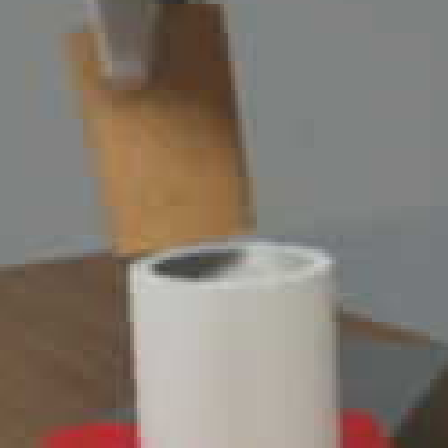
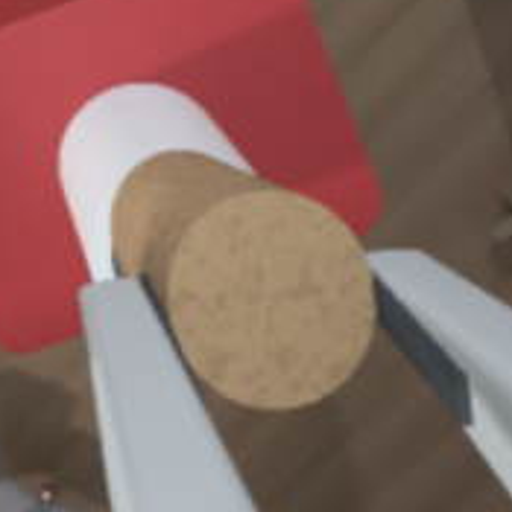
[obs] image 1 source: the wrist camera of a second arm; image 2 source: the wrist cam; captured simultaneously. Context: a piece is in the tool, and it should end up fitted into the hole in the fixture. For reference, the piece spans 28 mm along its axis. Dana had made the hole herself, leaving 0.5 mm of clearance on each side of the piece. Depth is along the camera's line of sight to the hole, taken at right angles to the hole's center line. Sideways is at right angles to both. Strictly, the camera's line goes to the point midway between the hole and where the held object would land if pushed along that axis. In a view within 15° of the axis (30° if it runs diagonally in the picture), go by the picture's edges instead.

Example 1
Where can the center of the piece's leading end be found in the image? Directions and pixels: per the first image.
x=184, y=240
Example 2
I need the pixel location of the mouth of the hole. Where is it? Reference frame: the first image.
x=230, y=264
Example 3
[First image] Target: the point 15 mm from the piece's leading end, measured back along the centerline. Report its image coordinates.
x=161, y=121
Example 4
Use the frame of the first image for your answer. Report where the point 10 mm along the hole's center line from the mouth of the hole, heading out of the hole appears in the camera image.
x=226, y=184
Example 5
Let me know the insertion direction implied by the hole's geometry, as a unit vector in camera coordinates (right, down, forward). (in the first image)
[0.06, 0.99, 0.13]
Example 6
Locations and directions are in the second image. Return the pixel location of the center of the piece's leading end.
x=182, y=224
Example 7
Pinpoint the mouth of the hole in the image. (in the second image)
x=191, y=254
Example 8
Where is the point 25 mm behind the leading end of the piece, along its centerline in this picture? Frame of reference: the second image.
x=261, y=290
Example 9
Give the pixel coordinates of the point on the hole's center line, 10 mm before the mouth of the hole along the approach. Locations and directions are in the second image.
x=213, y=293
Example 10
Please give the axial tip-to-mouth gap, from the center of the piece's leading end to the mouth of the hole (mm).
3.3 mm
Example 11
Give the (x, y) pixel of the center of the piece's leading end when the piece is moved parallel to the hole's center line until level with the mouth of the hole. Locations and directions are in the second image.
x=176, y=213
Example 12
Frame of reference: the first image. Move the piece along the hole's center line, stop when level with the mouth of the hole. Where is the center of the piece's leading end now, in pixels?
x=185, y=266
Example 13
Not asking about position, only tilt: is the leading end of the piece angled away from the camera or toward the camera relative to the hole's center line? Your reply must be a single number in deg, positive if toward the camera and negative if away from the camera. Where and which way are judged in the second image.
-6.6
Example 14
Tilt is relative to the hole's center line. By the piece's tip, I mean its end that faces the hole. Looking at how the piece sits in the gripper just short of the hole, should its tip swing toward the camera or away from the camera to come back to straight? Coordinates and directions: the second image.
Its tip should swing 6.6° toward the camera.
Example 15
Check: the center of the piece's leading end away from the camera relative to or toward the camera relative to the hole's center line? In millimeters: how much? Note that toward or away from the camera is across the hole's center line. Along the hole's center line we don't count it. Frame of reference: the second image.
toward, 5.4 mm
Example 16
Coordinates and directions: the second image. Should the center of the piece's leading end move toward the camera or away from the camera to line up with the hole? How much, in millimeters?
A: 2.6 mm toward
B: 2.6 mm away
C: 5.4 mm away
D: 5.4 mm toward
C
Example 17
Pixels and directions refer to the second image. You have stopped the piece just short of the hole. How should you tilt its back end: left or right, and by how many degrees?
Left, 8.3°
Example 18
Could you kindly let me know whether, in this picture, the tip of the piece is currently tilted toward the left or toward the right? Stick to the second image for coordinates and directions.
The tip is tilted toward the left.
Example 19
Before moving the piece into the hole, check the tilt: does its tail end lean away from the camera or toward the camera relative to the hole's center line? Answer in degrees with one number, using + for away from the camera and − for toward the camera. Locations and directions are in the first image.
7.1
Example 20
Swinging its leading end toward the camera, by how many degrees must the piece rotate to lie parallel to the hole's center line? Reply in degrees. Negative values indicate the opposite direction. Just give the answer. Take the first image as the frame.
-7.1
